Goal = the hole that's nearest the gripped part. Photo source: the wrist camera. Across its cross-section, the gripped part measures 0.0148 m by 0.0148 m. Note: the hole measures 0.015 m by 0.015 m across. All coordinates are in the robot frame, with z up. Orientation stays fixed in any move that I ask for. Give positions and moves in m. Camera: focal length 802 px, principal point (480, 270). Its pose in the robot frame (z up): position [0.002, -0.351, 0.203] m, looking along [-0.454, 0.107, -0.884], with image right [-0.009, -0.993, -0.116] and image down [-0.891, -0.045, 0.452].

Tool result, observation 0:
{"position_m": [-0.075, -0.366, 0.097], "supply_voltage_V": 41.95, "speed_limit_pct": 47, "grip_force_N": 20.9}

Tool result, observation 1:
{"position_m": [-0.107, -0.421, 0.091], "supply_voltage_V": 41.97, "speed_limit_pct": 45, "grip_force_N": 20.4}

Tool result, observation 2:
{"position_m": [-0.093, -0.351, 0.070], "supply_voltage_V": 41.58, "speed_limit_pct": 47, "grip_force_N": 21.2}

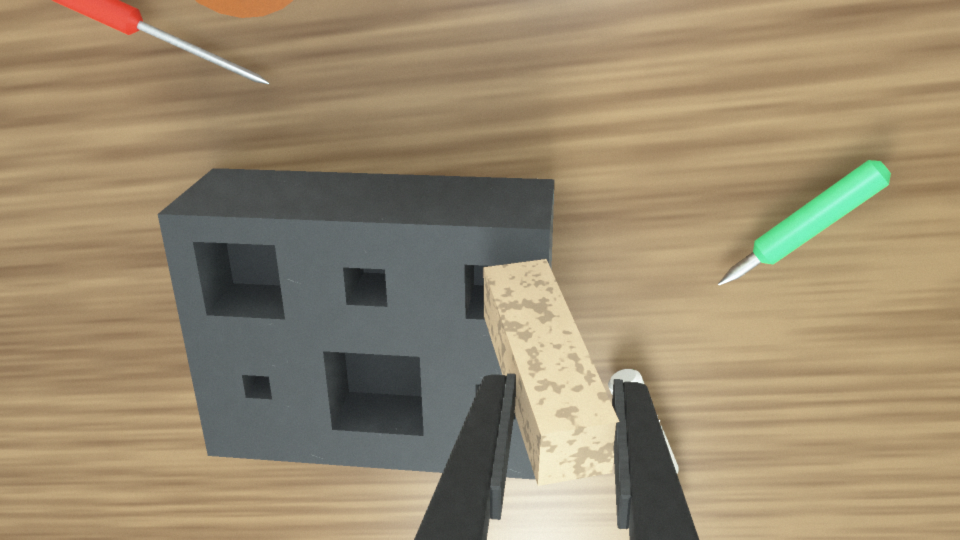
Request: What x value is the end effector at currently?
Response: -0.093

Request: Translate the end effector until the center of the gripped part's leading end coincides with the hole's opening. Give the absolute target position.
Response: [-0.097, -0.346, 0.065]

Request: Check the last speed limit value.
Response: 47%
